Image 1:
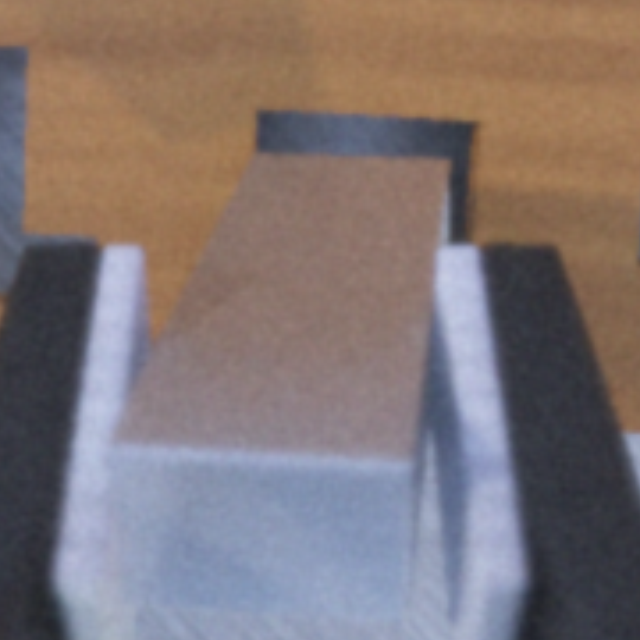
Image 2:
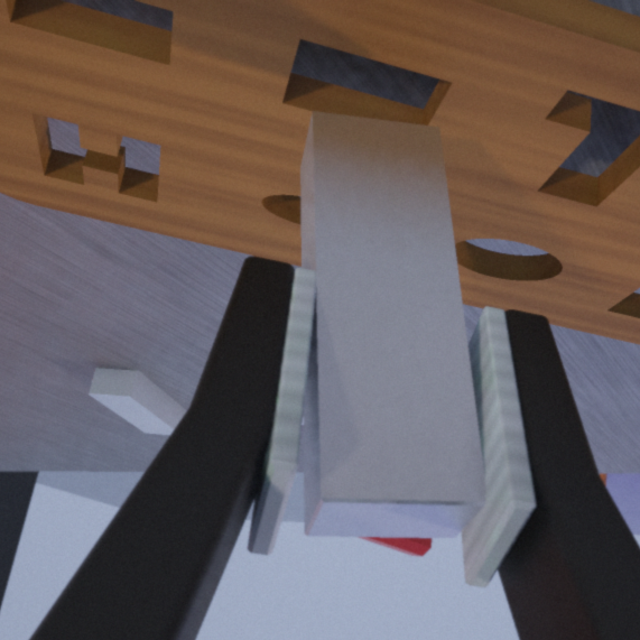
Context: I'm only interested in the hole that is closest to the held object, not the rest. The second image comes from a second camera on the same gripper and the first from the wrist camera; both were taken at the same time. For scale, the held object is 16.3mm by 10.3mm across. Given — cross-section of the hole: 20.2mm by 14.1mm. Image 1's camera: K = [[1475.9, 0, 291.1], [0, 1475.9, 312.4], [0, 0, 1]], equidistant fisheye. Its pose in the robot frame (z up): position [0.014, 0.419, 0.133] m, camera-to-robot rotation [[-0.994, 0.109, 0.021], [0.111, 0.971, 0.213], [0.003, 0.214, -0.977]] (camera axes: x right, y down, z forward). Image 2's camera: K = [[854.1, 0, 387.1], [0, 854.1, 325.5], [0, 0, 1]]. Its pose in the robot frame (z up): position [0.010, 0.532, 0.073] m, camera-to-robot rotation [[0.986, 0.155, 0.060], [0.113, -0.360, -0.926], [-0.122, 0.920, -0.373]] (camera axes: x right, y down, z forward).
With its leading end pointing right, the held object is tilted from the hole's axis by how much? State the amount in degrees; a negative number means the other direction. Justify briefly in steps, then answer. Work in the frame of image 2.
Leading end at x=368, y=146
50 mm back along its center line: x=393, y=517
If it were straight, that would be at x=308, y=534
The difference has a component of 77.1 px right
At about 9.63 px/mm, that's 77.1 / 9.63 = 8.0 mm
Its back end leans asin(8.0 / 50) = 9° that way, so its leading end points left
Final answer: -9

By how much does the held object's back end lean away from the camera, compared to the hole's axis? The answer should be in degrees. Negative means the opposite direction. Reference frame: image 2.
-11

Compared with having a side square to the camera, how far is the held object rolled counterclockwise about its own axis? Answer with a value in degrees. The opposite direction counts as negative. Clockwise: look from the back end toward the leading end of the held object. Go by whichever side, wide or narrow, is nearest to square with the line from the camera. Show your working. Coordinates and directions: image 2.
Across its leading end, its midline runs from x=306, y=138 to x=428, y=153
Square to the camera, that would run from x=305, y=150 to x=430, y=141
So it's rolled about 15° clockwise
Final answer: -15

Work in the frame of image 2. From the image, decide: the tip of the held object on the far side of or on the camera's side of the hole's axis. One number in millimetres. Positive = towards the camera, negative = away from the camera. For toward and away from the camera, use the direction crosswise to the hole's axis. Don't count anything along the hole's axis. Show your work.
Leading end at x=368, y=146, hole at x=364, y=93
Gap along the axis ≈ 8.3 mm
Pushed straight in, it lands at x=376, y=93
Its miss has a component of 1.8 px towards the camera
Scale that way ≈ 4.63 px/mm
Offset = 1.8 / 4.63 = 0.4 mm
Final answer: 0.4

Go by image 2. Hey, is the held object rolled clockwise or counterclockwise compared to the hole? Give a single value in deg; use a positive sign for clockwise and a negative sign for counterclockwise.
-3

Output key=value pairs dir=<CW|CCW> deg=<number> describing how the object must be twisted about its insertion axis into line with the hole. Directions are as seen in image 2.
dir=CW deg=3

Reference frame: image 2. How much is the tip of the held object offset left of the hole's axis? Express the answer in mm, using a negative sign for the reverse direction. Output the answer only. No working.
-1.6

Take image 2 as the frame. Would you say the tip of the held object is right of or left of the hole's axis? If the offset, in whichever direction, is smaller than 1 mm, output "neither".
Right
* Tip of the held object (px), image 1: x=351, y=212
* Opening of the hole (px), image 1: x=364, y=193
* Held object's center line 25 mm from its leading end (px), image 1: x=315, y=339
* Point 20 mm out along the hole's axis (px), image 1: x=378, y=228
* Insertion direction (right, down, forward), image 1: [0.00, -0.21, 0.98]
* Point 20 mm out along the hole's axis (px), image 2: x=343, y=224
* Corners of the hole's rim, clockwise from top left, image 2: x=300, y=38, x=452, y=82, x=419, y=140, x=282, y=103
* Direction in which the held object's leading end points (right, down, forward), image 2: [-0.06, -0.85, 0.53]
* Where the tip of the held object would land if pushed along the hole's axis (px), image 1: x=347, y=199

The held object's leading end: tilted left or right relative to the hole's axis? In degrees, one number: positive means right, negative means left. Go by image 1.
8

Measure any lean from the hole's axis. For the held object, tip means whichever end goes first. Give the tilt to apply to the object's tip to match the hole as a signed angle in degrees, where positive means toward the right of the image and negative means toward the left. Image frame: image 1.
-8°
